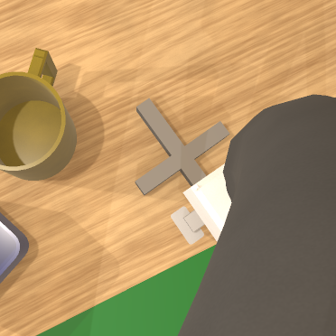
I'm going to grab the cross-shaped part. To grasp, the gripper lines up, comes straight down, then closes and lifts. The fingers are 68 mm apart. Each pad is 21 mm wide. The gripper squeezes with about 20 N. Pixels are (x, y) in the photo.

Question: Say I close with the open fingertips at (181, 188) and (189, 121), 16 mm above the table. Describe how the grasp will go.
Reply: It's held firmly, and lifts cleanly.
